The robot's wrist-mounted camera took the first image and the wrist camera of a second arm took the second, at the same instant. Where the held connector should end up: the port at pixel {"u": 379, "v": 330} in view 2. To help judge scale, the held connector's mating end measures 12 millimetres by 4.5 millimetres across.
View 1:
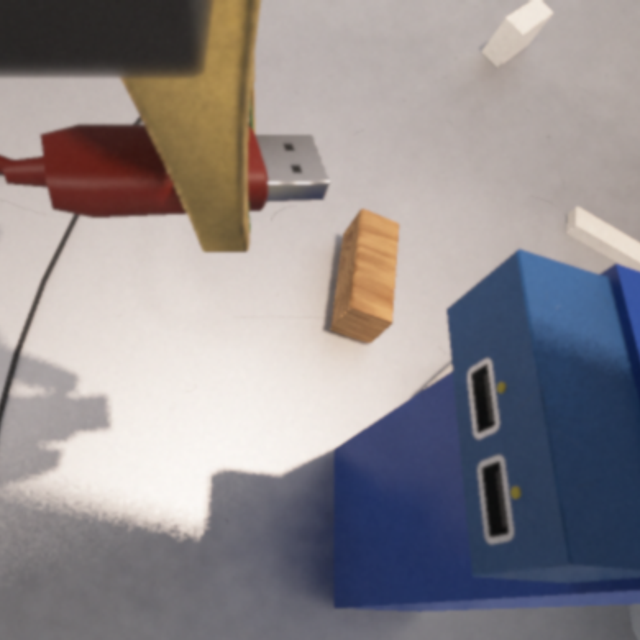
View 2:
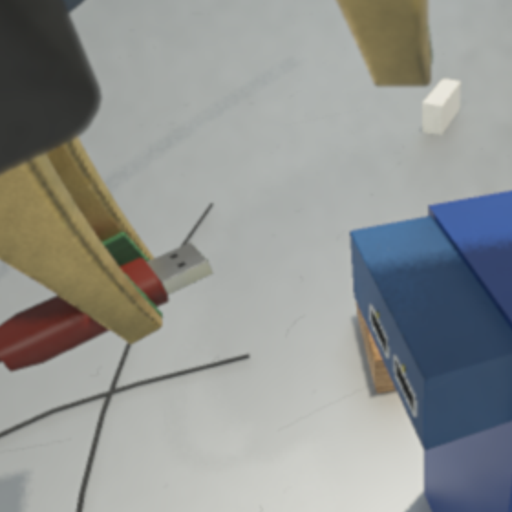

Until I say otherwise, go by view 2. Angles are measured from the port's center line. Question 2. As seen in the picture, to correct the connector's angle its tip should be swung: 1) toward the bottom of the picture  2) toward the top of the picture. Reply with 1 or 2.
1
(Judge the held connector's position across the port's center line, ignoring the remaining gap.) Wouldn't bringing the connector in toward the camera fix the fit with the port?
Yes
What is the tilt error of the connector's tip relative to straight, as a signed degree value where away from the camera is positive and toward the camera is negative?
+8°
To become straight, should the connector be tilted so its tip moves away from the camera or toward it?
It should be tilted so its tip moves toward the camera.
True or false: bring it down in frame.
True
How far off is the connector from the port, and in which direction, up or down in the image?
27.6 mm up
